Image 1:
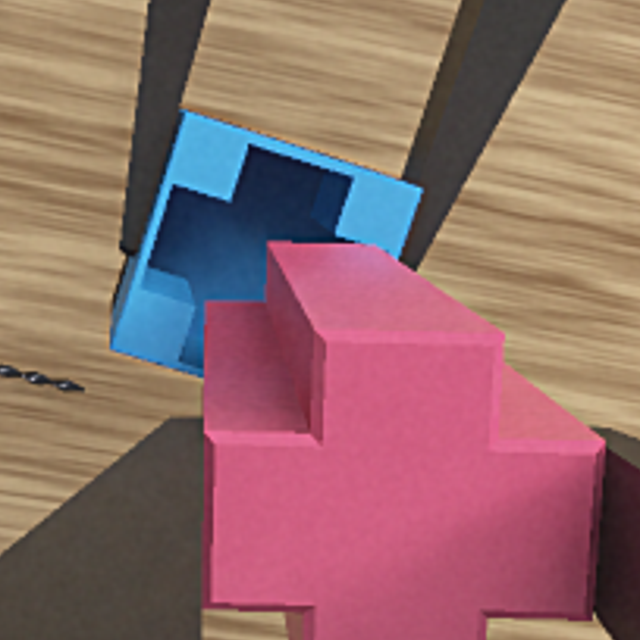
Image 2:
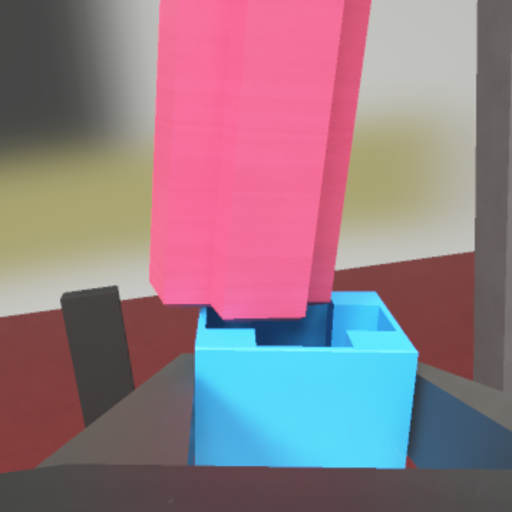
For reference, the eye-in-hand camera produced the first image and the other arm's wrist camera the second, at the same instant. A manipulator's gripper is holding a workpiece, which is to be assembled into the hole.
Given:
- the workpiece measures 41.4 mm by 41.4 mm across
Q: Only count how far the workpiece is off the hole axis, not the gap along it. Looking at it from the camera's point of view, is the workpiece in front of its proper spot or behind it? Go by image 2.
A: behind
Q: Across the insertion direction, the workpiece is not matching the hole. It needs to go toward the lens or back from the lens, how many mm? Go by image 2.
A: Toward the lens, 11.2 mm.
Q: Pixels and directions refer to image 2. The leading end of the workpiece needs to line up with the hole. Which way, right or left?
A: right
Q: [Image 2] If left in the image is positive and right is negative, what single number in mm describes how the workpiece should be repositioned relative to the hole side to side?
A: -14.4 mm
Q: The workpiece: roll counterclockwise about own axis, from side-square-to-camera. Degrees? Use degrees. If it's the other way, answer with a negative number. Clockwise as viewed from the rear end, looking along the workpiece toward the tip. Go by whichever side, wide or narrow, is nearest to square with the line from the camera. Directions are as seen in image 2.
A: 18
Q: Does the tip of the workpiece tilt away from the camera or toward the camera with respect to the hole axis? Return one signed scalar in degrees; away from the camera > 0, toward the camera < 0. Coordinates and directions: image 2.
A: 1
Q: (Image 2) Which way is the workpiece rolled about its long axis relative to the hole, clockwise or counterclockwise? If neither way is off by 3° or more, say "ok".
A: counterclockwise
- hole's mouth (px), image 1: (265, 270)
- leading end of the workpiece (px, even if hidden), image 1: (315, 354)
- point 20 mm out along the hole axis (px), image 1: (275, 284)
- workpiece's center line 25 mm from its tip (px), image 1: (325, 375)
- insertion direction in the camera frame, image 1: [-0.02, -0.21, 0.98]
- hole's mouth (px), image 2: (296, 316)
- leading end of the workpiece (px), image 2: (237, 295)
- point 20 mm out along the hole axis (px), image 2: (300, 231)
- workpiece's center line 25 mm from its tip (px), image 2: (245, 194)
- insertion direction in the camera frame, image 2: [0.00, 0.93, 0.36]
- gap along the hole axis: 1.5 mm
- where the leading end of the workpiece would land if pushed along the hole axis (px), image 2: (237, 301)
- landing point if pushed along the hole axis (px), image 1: (314, 353)
